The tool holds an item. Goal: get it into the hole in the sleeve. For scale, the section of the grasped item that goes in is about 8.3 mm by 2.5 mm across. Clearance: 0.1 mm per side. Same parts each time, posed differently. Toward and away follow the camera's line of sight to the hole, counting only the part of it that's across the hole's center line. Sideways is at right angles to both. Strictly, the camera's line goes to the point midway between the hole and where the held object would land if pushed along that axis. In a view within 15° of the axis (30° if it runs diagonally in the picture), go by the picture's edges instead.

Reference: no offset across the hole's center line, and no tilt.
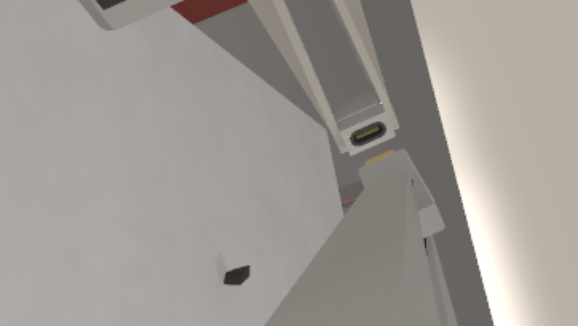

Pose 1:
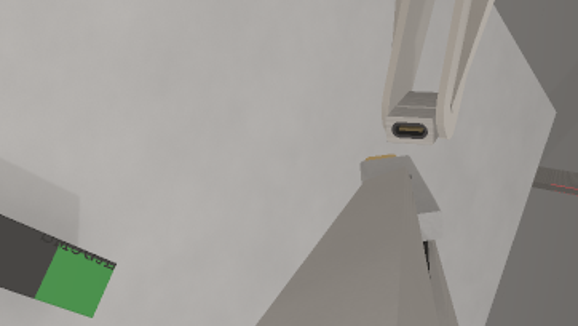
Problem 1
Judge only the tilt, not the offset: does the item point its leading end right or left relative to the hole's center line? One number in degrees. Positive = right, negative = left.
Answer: -28

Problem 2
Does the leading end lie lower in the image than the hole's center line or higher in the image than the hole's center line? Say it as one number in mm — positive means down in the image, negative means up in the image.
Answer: -1.6

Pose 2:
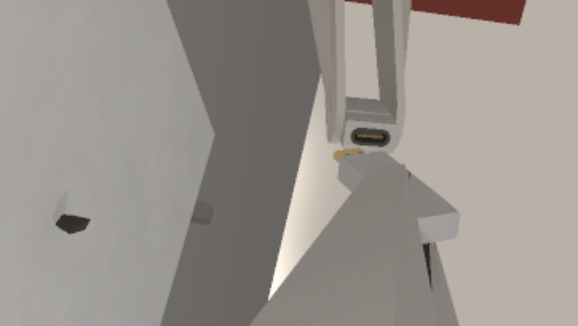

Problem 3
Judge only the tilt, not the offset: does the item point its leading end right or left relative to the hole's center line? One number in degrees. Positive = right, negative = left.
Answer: -15

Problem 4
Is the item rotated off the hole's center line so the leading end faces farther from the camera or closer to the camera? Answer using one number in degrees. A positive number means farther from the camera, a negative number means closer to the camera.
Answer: -12

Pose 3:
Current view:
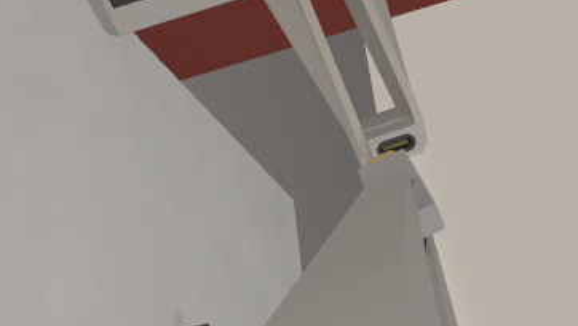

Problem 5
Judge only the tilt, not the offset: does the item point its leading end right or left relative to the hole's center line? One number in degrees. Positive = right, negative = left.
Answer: 2

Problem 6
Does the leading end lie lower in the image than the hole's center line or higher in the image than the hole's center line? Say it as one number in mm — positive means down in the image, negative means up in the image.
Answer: 2.2

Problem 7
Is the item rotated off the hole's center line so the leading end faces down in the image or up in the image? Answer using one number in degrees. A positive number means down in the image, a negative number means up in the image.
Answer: -6

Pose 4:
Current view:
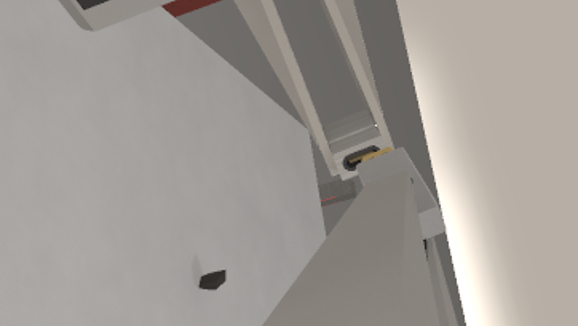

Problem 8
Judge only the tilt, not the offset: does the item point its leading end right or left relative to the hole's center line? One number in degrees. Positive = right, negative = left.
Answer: 0

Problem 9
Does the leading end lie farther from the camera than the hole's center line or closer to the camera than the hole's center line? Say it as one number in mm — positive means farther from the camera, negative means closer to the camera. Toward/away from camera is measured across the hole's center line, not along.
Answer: -1.2

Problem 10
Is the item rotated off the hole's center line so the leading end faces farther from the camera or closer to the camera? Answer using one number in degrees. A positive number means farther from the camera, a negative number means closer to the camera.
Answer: -2

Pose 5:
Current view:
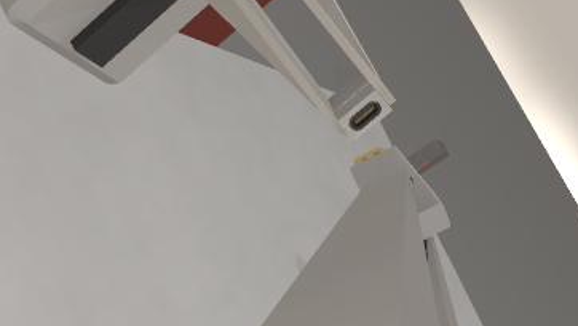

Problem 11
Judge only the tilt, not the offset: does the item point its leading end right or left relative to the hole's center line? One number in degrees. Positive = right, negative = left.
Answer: -4

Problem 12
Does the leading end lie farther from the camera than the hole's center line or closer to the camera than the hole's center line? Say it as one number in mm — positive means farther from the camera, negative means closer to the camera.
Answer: 0.9

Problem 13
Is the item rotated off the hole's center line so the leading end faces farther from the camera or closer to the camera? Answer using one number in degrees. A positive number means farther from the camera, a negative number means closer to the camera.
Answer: -4

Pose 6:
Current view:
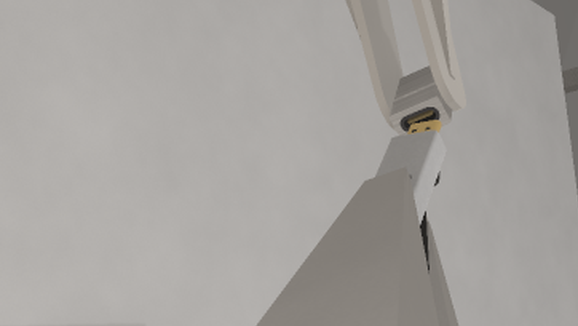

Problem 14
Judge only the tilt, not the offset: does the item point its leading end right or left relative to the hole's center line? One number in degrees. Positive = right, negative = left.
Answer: 6

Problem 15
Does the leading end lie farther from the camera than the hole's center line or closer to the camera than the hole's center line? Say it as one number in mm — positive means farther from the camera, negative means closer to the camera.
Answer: -0.6

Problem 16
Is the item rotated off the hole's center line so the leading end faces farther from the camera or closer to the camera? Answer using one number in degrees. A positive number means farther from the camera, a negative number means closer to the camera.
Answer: -12

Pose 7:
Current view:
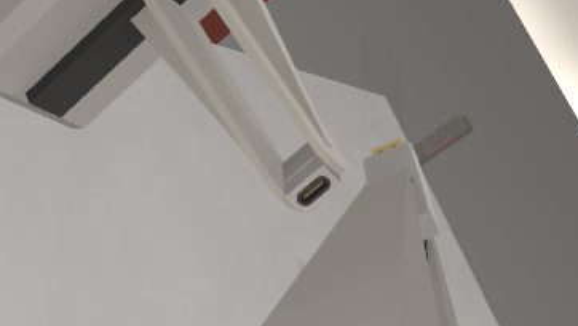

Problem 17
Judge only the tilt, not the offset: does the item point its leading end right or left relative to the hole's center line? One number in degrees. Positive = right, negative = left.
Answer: 4

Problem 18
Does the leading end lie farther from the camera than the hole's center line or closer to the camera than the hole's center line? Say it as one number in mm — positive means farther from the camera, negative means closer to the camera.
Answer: -9.4

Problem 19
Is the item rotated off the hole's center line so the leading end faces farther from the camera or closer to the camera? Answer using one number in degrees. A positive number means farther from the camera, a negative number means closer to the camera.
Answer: -3
